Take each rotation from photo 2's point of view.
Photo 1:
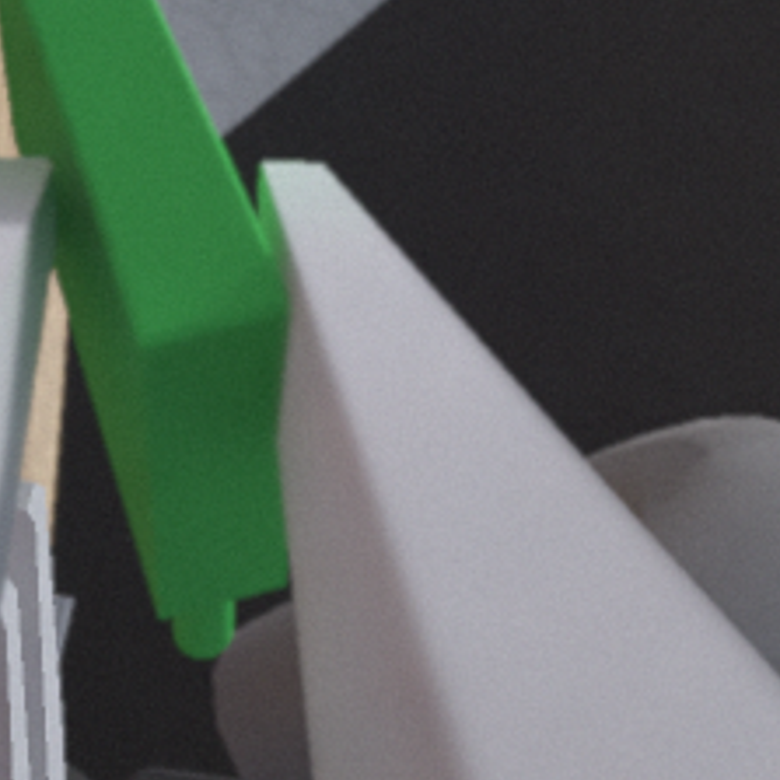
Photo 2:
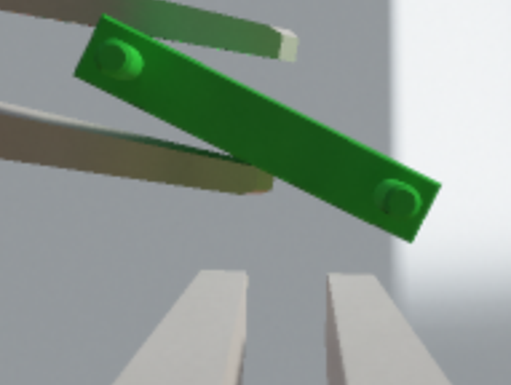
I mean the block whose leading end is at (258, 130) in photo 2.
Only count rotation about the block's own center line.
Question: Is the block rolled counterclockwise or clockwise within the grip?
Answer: clockwise

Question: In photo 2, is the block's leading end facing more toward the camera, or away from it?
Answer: toward
